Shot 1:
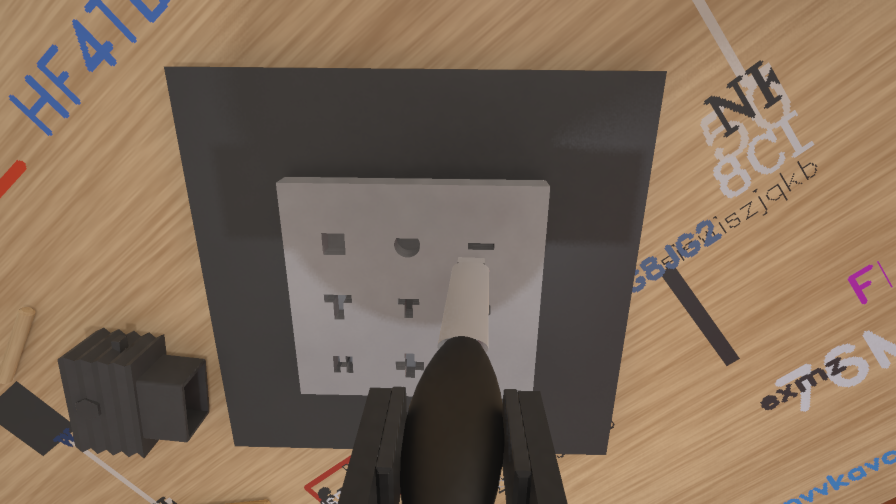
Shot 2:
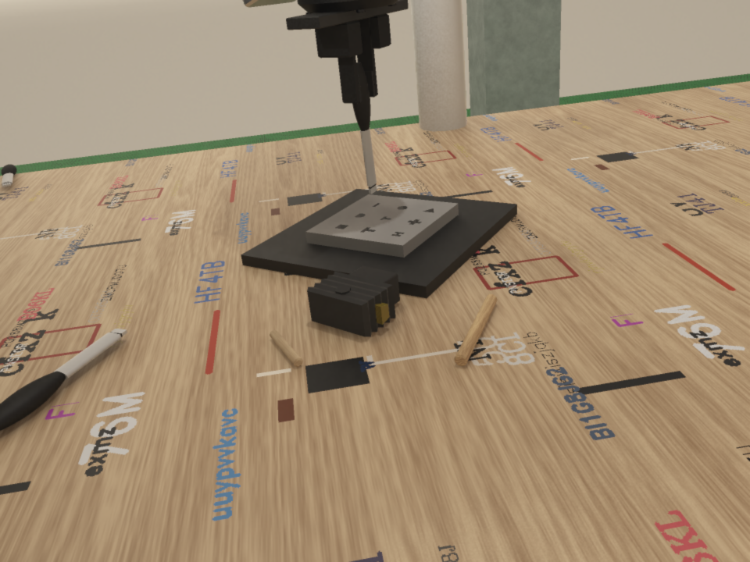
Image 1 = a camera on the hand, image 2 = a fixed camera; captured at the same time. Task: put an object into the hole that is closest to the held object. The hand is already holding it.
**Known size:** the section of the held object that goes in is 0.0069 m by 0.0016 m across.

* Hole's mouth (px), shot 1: (481, 246)
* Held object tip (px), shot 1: (471, 260)
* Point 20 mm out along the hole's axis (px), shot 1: (484, 275)
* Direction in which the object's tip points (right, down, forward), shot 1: [0.08, -0.36, 0.93]
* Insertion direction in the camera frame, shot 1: [0.02, -0.36, 0.93]
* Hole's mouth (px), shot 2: (376, 204)
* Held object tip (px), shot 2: (373, 192)
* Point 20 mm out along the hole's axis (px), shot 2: (373, 175)
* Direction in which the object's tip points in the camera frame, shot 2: [0.12, 0.88, 0.47]
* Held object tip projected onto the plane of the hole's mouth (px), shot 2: (374, 206)
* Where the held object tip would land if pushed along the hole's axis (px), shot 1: (470, 247)

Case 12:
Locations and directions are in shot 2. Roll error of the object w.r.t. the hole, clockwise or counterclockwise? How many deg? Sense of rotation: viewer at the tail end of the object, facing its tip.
0°

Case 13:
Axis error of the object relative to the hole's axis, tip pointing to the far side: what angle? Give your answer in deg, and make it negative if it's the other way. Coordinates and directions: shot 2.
+3

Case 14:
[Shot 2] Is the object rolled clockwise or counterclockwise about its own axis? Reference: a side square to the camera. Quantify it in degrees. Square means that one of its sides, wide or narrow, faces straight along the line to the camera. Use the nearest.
Hard to tell from this view: probably between 68° clockwise and 25° clockwise. A closer look or another angle would help.

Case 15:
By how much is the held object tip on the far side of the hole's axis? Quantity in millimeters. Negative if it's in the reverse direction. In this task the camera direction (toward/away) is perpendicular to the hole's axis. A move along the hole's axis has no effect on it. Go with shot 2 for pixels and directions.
-3

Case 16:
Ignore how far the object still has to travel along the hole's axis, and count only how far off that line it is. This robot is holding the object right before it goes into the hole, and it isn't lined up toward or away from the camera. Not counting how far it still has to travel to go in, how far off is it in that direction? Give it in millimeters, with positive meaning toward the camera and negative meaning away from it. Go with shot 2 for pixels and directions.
+3 mm

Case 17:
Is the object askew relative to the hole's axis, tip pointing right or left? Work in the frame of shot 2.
Right

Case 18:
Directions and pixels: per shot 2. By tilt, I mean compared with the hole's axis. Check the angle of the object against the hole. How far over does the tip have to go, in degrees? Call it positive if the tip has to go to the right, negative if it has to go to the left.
-2°

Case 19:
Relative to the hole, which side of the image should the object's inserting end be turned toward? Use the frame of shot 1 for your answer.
Left

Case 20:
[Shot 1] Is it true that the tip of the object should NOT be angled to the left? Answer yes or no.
no
